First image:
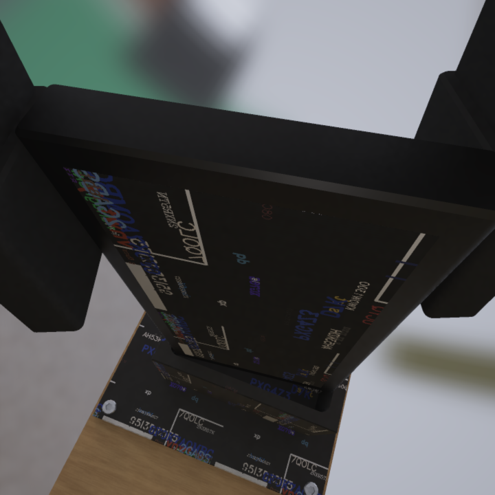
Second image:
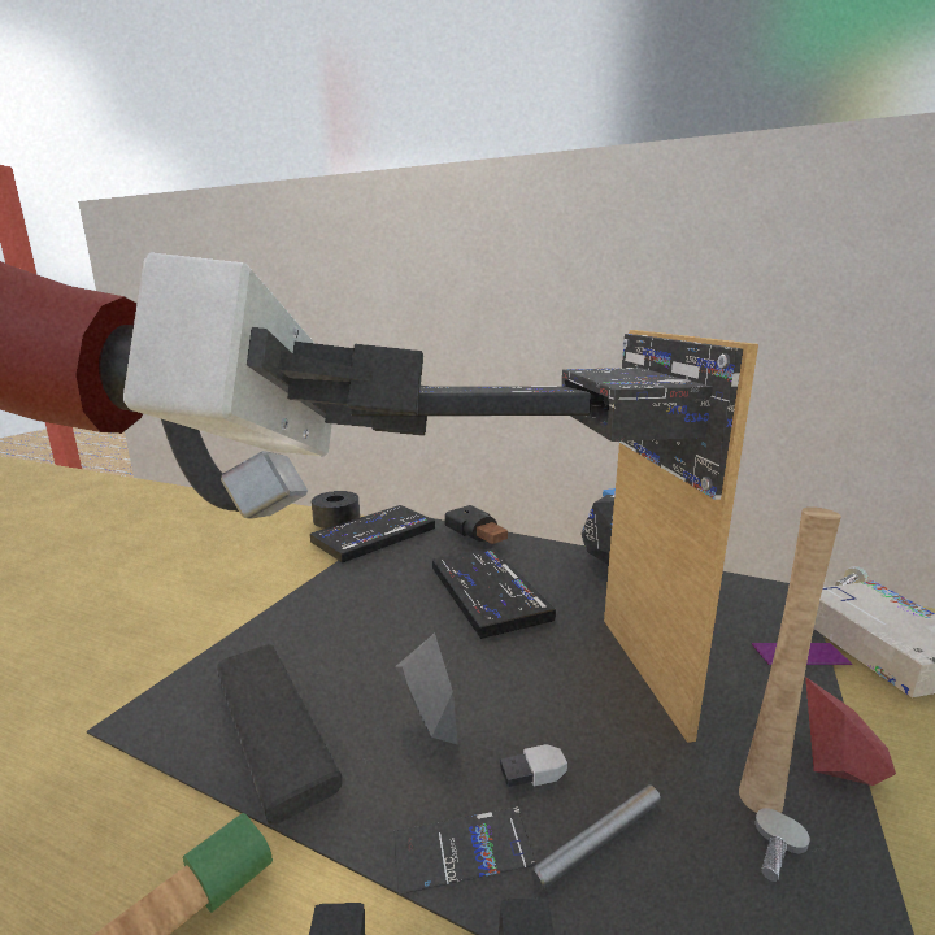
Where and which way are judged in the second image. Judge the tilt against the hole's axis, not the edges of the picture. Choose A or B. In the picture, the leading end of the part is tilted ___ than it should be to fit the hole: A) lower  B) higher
A

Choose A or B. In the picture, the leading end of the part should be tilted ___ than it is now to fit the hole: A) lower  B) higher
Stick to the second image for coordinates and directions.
B

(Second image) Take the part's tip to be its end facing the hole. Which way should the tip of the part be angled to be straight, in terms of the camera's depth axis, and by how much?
Away from the camera, 7°

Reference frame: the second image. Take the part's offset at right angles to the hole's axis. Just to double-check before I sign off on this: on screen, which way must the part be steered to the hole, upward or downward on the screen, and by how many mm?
Downward, 1 mm

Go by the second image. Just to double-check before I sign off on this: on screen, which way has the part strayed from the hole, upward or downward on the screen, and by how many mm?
Upward, 1 mm
